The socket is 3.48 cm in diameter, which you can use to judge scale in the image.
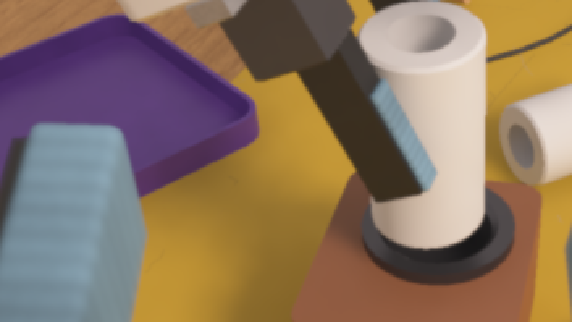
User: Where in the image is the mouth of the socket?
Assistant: x=437, y=223
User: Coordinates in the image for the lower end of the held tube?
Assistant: x=427, y=209
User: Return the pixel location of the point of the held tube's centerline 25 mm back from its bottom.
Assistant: x=425, y=145
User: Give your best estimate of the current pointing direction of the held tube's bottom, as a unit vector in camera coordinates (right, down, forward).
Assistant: [0.08, 0.71, 0.70]
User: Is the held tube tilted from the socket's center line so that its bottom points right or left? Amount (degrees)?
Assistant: right, 1.1°
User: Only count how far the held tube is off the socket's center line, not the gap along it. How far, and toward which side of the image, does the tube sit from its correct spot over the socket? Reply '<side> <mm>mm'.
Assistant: left 3.2mm
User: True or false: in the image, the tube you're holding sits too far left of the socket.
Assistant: True
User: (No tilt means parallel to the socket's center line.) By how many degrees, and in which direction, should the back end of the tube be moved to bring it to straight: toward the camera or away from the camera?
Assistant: 3.1°, away from the camera
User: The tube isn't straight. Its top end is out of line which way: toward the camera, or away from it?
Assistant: toward
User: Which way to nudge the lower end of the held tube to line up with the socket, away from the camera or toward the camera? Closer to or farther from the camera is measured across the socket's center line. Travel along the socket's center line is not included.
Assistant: away
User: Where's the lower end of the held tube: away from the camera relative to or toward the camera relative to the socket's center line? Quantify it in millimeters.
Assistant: toward, 7.9 mm
